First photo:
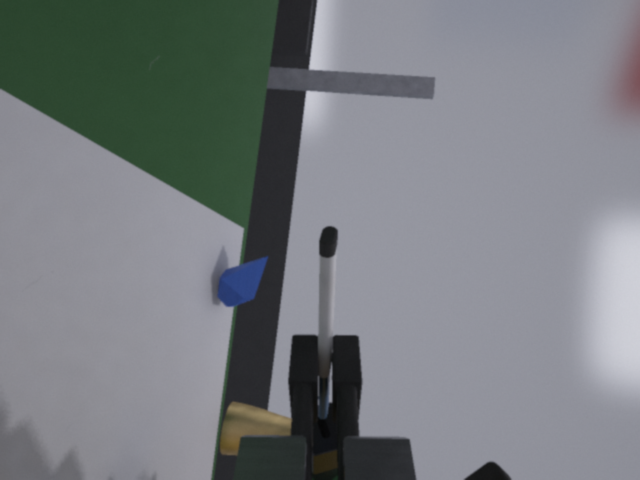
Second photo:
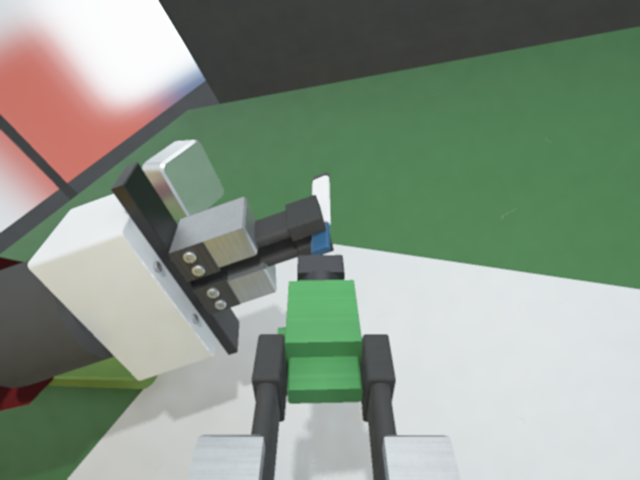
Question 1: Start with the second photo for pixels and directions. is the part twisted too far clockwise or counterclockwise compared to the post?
clockwise
